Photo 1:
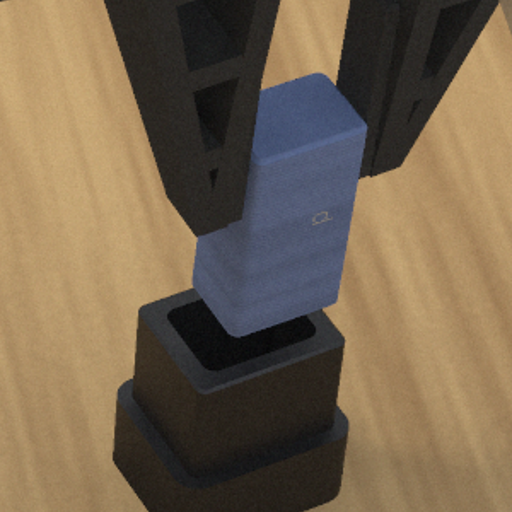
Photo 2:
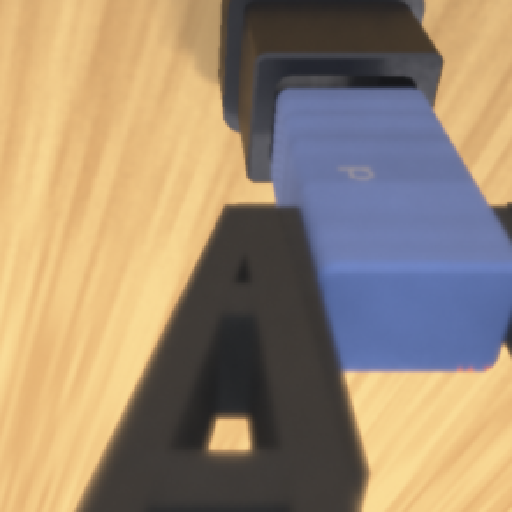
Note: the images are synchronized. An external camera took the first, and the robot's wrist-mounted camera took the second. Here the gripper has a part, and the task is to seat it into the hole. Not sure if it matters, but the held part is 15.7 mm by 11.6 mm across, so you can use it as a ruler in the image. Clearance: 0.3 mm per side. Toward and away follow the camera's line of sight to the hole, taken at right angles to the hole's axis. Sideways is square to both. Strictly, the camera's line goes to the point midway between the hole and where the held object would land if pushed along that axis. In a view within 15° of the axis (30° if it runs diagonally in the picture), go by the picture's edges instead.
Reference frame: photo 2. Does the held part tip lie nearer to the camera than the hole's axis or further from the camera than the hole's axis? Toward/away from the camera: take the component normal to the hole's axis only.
nearer

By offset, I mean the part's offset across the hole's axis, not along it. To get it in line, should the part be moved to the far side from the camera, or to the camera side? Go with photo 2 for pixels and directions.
To the far side from the camera, 2.8 mm.

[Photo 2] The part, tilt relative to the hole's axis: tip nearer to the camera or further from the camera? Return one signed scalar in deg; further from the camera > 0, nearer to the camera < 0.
2.0
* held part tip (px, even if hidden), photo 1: (263, 293)
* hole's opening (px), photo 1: (241, 323)
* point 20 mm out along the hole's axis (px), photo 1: (253, 209)
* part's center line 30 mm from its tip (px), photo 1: (290, 118)
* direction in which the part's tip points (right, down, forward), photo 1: [-0.02, 0.64, 0.77]
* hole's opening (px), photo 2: (341, 123)
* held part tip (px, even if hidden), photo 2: (344, 135)
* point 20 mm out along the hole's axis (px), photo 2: (377, 224)
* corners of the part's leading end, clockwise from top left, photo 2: (282, 91), (419, 92), (402, 176), (274, 175)
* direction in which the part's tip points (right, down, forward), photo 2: [-0.01, -0.59, 0.81]
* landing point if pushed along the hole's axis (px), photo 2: (333, 104)
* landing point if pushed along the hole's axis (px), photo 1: (259, 332)
